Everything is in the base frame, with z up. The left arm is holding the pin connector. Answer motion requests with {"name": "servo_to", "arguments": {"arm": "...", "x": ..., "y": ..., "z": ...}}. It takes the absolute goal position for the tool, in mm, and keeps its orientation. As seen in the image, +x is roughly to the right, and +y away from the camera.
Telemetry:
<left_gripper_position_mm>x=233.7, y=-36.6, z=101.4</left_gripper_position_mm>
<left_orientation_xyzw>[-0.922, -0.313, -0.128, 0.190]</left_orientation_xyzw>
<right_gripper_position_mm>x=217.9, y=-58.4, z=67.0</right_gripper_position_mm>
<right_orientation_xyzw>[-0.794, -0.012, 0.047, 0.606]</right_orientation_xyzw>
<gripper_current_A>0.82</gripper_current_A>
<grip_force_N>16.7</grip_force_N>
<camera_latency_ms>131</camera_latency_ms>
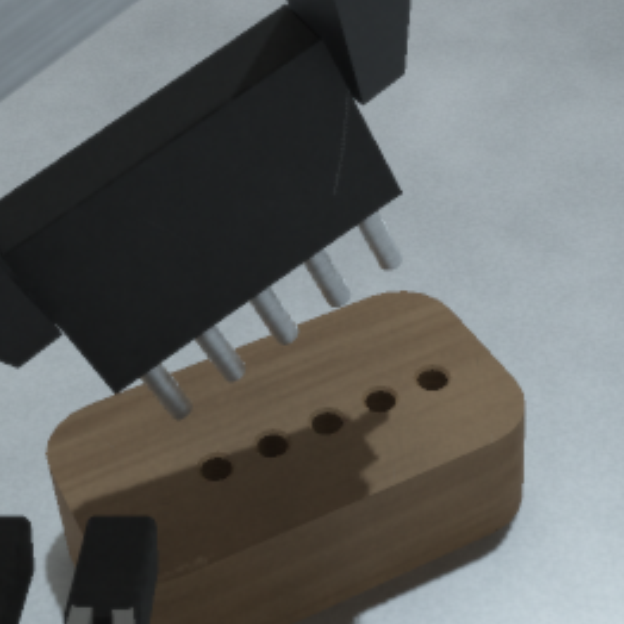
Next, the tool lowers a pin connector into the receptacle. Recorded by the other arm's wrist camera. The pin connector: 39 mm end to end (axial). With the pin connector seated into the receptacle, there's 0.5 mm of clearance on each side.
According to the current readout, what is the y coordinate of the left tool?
-36.6 mm
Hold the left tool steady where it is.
{"name": "servo_to", "arguments": {"arm": "left", "x": 233.7, "y": -36.6, "z": 101.4}}
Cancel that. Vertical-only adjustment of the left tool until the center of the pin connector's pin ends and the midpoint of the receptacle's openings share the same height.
{"name": "servo_to", "arguments": {"arm": "left", "x": 233.7, "y": -36.6, "z": 85.5}}
